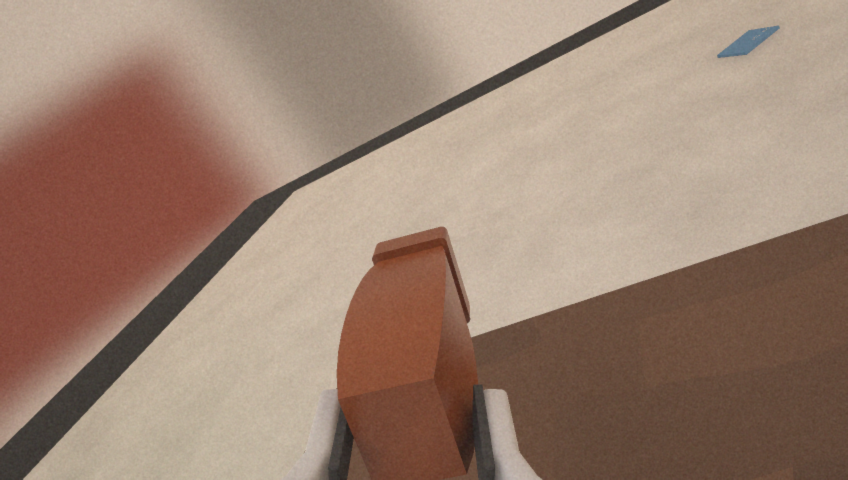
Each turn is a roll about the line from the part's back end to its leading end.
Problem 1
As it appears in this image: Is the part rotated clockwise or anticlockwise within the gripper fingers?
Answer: anticlockwise
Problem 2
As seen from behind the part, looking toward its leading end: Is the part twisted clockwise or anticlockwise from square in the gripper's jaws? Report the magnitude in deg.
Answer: anticlockwise, 17°
